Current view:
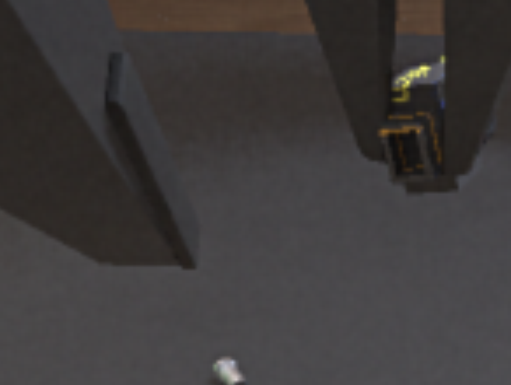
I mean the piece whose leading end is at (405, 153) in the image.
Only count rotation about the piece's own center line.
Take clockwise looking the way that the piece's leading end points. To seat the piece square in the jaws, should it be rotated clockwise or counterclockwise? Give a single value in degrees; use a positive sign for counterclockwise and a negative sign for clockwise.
15

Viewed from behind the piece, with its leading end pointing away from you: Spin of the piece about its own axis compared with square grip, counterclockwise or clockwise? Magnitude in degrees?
clockwise, 15°

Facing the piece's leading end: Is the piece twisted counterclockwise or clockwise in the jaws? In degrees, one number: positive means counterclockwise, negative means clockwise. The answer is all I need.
15

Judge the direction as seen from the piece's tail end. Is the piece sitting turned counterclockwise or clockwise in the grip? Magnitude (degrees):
clockwise, 15°
